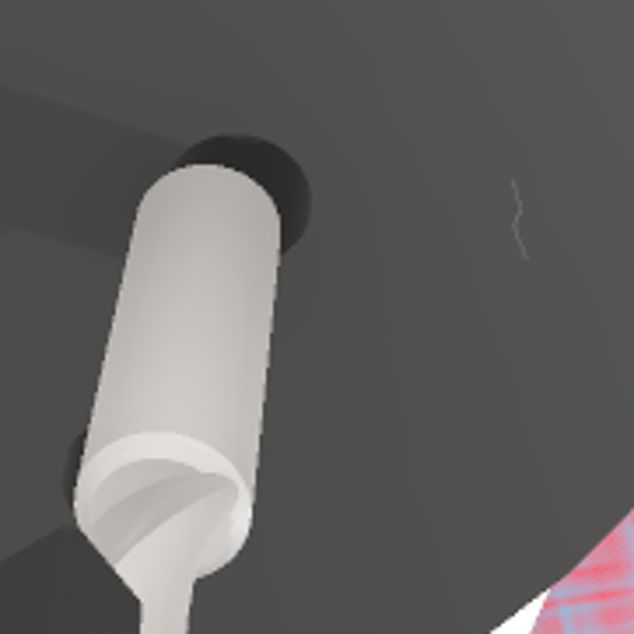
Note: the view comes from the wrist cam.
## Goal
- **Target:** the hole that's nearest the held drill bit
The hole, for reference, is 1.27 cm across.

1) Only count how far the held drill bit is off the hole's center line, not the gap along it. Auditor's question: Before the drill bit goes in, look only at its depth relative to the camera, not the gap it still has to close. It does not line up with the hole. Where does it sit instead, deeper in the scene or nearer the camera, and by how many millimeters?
Deeper in the scene, 2 mm
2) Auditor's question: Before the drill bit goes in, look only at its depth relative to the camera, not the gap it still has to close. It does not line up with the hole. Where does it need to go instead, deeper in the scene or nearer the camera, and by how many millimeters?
Nearer the camera, 2 mm
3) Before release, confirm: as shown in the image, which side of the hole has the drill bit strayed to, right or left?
Left
